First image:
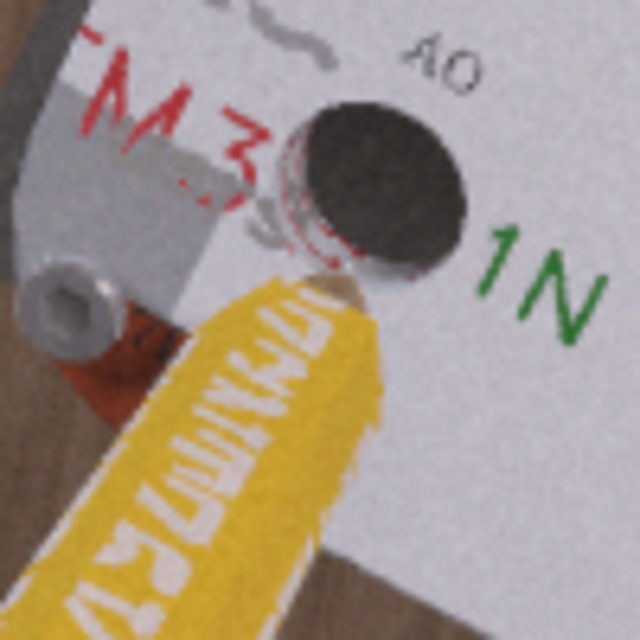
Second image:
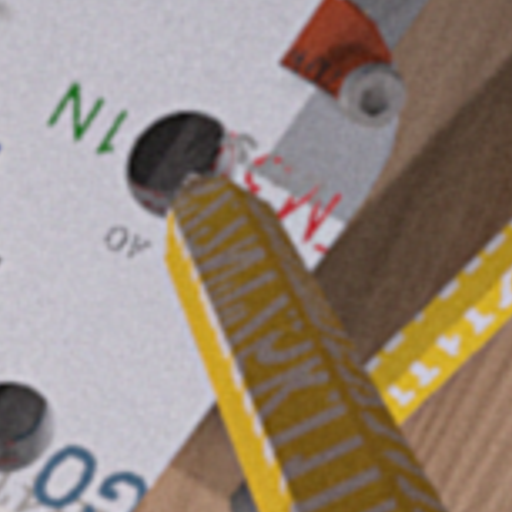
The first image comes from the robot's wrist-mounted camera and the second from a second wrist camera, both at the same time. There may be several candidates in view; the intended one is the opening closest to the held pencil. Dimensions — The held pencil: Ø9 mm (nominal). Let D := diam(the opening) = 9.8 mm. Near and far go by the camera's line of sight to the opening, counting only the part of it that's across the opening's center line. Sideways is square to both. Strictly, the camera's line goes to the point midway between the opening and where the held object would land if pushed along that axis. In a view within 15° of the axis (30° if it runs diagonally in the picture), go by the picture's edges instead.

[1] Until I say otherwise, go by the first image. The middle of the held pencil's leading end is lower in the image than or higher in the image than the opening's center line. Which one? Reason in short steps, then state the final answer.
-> Leading end at (349, 275), opening at (369, 198)
Gap along the axis ≈ 8.5 mm
Pushed straight in, it lands at (387, 237)
Its miss has a component of 39.3 px down in the image
Scale that way ≈ 19.6 px/mm
Offset = 39.3 / 19.6 = 2.0 mm
Answer: Lower

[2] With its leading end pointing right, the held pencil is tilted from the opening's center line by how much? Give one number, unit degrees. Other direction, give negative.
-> -2

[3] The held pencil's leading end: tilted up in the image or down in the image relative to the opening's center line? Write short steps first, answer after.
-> Leading end at (349, 275)
30 mm back along its center line: (219, 491)
If it were straight, that would be at (185, 443)
The difference has a component of 49.4 px down in the image
At about 23.72 px/mm, that's 49.4 / 23.72 = 2.1 mm
Its tail end leans asin(2.1 / 30) = 4° that way, so its leading end points up in the image
Answer: Up
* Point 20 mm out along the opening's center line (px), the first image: (273, 290)
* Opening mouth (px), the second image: (181, 166)
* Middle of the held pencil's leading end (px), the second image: (192, 179)
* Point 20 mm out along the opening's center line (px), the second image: (224, 256)
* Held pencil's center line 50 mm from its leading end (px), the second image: (306, 421)
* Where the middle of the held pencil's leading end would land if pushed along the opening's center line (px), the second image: (175, 143)

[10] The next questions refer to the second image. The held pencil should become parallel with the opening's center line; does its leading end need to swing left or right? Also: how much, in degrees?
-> 0 degrees

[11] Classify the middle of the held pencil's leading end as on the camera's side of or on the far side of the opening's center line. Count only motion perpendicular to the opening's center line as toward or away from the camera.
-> Camera's side

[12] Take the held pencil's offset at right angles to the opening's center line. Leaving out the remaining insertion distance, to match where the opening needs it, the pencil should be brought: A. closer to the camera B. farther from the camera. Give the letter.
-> B
